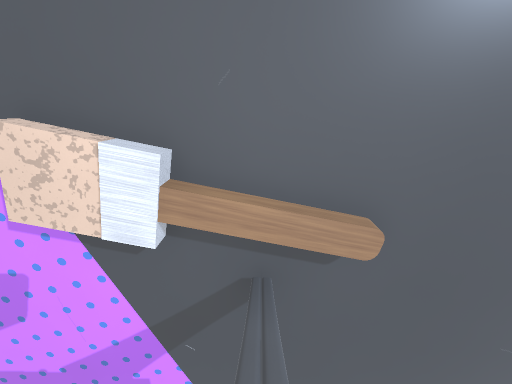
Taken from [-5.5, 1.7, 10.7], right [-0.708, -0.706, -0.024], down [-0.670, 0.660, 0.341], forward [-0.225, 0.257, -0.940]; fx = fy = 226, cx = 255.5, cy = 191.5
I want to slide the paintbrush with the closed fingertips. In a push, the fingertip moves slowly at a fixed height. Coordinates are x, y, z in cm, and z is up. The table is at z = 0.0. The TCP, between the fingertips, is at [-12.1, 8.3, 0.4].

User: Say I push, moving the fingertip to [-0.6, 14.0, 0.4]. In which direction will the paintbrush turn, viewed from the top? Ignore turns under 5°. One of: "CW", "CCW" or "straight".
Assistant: straight

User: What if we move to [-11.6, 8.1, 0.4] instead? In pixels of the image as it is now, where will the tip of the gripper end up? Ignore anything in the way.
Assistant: [256, 277]

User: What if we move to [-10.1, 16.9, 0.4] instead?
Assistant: [143, 341]
